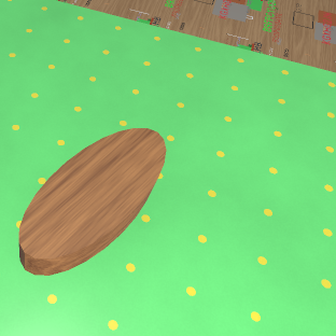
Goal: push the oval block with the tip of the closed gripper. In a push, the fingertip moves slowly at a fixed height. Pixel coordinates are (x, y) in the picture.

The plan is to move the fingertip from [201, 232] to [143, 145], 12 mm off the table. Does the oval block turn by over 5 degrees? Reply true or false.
true

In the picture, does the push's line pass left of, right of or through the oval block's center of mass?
Right of it

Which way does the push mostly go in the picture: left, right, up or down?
up
